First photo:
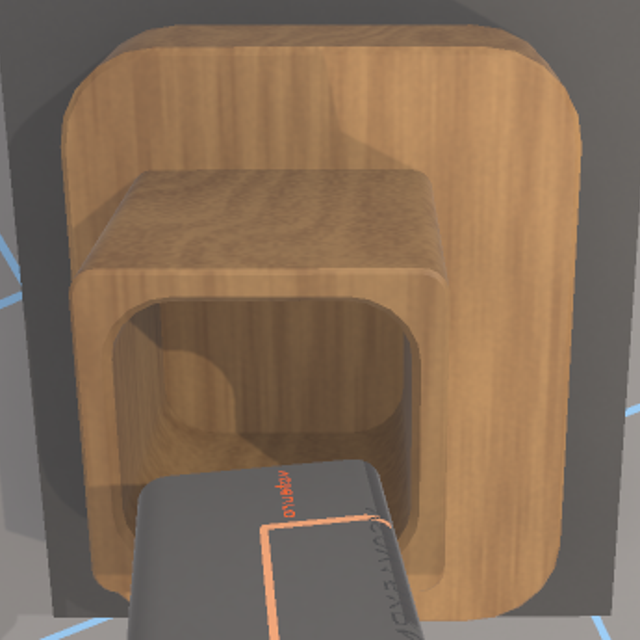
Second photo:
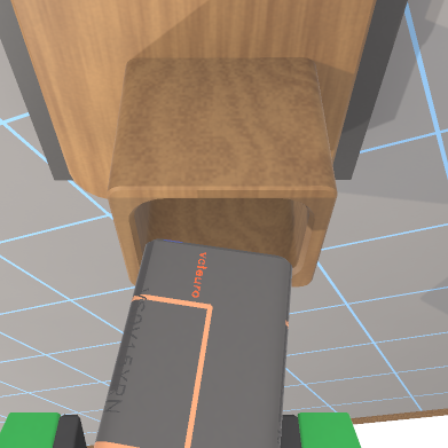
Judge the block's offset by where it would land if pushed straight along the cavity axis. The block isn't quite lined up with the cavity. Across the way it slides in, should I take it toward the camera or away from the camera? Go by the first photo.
toward
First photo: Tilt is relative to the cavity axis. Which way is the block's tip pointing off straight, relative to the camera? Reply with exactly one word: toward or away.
away
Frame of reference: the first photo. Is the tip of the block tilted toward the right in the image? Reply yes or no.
no
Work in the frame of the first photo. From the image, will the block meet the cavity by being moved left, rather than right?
Yes
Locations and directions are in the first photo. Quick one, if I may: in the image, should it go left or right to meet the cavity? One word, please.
left
